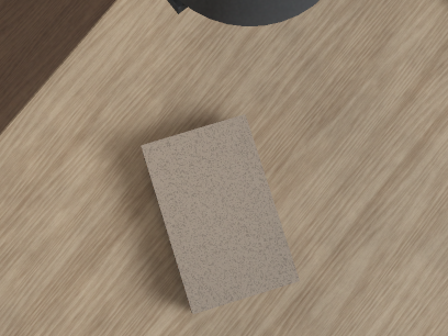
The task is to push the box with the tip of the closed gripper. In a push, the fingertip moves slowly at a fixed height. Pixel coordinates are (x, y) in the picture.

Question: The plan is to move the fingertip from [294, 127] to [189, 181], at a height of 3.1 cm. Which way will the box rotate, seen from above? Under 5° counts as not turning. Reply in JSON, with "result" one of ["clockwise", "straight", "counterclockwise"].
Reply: {"result": "counterclockwise"}
